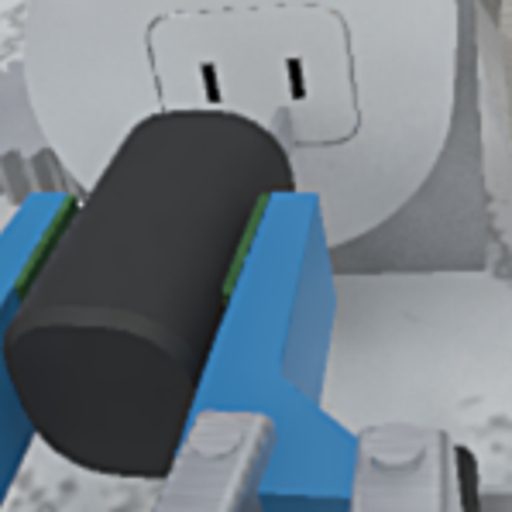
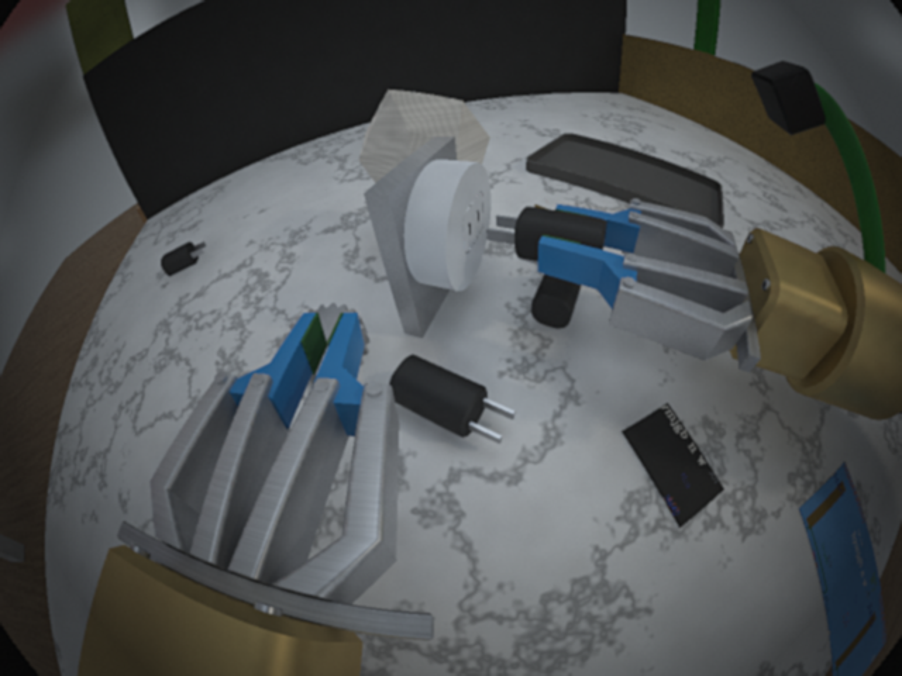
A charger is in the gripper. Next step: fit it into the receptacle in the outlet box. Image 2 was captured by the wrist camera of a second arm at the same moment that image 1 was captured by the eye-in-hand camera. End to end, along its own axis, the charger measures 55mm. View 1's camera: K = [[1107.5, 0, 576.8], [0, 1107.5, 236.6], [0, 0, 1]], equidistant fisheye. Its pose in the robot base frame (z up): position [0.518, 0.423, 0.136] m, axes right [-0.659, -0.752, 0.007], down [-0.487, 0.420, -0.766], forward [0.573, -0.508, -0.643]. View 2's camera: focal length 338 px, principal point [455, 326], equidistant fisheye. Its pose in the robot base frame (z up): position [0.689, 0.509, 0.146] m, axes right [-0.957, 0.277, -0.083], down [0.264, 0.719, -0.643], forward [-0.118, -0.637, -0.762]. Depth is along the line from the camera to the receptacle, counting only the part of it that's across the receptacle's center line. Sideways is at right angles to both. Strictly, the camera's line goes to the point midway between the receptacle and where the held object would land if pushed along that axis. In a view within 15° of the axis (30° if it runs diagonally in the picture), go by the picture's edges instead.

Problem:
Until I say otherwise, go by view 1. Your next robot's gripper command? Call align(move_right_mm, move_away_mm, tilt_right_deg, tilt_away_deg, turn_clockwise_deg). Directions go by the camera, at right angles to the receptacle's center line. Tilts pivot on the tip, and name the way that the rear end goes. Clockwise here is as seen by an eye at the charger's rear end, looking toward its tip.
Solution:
align(-0.7, -1.4, 6, 2, 0)
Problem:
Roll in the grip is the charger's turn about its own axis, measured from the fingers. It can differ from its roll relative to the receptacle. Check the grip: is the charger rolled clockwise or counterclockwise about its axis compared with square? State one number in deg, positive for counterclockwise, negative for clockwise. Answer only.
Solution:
0
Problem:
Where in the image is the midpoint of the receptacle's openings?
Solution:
[253, 80]
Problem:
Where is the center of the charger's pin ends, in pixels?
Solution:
[243, 125]
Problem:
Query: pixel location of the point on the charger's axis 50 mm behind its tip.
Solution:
[122, 375]
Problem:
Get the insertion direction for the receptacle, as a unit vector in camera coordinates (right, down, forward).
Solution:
[-0.06, -0.64, 0.76]
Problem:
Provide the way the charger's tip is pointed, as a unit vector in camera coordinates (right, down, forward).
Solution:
[0.02, -0.59, 0.81]
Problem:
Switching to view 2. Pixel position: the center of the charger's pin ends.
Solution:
[491, 227]
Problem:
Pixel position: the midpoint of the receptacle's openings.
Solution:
[474, 221]
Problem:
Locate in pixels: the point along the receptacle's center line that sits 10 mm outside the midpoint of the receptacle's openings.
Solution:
[493, 224]
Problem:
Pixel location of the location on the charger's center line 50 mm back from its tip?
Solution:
[593, 245]
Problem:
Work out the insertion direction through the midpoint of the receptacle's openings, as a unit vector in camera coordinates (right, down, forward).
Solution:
[-0.93, -0.23, 0.30]
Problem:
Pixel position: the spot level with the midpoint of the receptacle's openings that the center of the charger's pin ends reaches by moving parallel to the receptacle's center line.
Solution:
[474, 224]
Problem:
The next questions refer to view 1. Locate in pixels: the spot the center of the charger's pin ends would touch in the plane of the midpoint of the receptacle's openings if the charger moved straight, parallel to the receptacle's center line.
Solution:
[255, 90]
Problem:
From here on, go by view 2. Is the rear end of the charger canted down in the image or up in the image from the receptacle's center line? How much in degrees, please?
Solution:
up, 1°
